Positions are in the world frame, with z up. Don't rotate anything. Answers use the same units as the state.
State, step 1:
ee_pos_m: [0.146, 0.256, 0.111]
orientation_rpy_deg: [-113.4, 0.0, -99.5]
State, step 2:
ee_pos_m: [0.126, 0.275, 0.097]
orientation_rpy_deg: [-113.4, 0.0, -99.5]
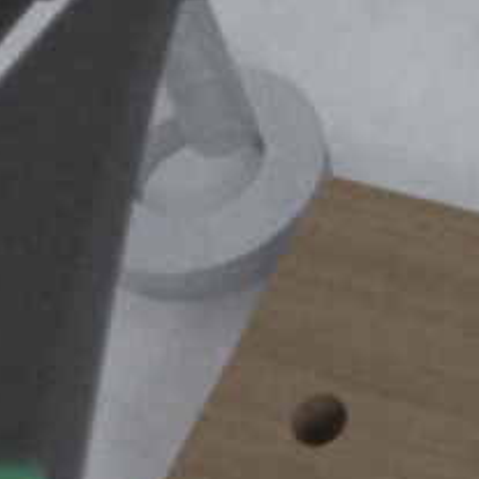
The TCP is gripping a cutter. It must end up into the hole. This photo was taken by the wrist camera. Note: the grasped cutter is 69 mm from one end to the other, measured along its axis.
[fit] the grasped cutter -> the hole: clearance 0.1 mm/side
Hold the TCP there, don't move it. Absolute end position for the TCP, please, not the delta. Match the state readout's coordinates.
[0.126, 0.275, 0.097]
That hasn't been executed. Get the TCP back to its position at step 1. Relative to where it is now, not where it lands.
[0.020, -0.019, 0.014]
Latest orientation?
[-113.4, 0.0, -99.5]
